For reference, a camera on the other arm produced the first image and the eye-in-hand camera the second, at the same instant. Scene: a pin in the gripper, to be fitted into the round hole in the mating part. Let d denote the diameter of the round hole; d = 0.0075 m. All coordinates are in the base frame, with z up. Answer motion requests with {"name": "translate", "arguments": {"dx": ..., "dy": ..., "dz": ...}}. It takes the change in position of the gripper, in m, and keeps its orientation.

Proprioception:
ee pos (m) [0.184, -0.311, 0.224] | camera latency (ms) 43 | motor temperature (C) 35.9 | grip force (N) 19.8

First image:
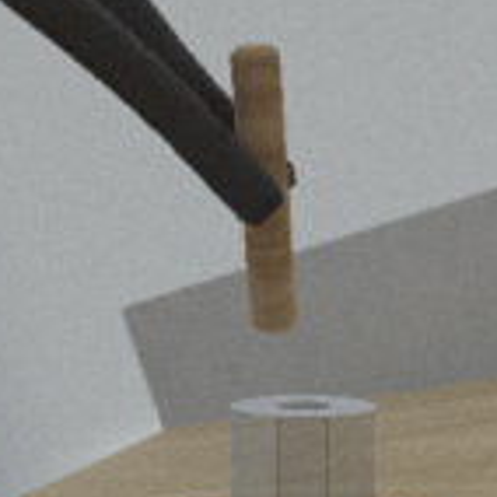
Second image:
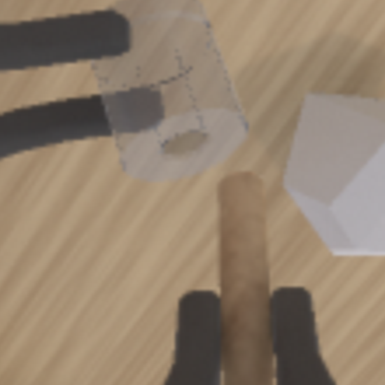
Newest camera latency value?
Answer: 43 ms
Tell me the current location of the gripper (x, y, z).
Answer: [0.184, -0.311, 0.224]
